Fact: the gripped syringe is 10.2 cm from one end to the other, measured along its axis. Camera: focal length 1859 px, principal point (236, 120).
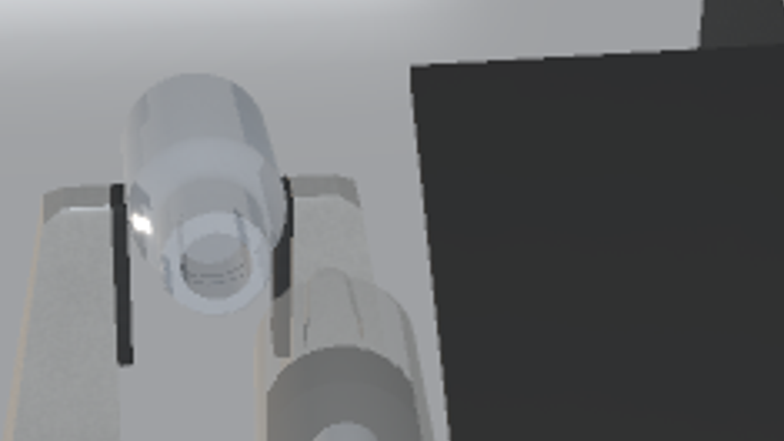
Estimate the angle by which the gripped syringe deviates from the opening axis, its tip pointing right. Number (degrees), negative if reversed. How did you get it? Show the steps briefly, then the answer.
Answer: Tip at (328, 288)
20 mm back along its center line: (339, 392)
If it were straight, that would be at (360, 391)
The difference has a component of 21.1 px left
At about 12.37 px/mm, that's 21.1 / 12.37 = 1.7 mm
Its back end leans asin(1.7 / 20) = 5° that way, so its tip points right
So: 5
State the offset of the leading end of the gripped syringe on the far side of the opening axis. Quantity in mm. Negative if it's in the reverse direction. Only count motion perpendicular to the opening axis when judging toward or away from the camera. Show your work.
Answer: Tip at (328, 288), opening at (216, 266)
Gap along the axis ≈ 24.2 mm
Pushed straight in, it lands at (298, 191)
Its miss has a component of 53.8 px towards the camera
Scale that way ≈ 8.88 px/mm
Offset = 53.8 / 8.88 = 6.1 mm
So: -6.1
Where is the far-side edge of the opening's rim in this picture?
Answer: (224, 298)
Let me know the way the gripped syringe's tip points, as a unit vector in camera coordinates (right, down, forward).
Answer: [0.01, -0.34, 0.94]
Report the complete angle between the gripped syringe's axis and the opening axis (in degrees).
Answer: 5
